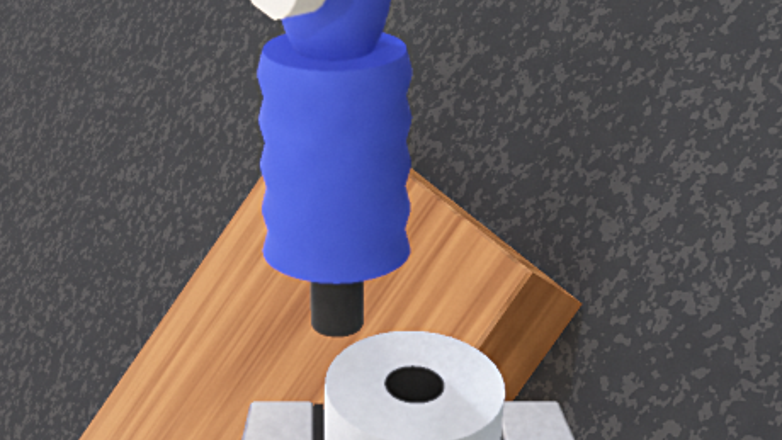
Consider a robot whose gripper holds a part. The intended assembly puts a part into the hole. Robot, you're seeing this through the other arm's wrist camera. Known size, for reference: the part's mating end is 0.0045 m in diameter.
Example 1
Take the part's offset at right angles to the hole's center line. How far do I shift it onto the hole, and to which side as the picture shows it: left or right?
6.6 mm to the right
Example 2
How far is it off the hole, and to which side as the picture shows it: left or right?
6.6 mm to the left
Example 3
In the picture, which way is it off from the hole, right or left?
left
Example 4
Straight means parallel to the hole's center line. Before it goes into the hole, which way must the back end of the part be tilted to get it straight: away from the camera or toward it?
The back end must be tilted 7° toward the camera.
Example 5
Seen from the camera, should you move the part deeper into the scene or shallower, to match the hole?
Shallower
